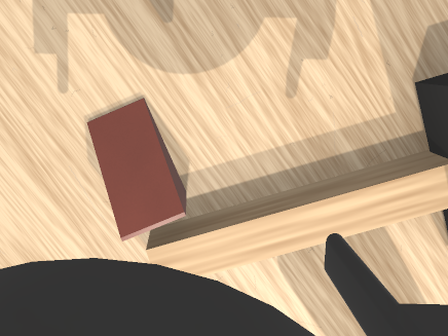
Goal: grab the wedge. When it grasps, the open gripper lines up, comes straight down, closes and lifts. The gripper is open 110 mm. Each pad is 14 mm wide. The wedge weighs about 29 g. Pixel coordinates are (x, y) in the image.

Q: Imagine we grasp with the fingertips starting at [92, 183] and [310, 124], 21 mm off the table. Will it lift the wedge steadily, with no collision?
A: No
